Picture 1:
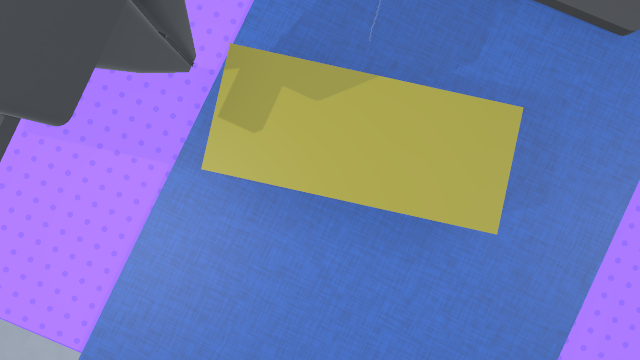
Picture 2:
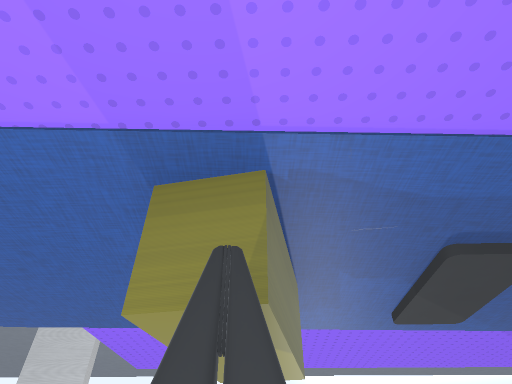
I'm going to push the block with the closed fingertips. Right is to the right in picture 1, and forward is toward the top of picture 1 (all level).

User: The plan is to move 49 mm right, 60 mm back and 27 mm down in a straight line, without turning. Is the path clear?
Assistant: No.
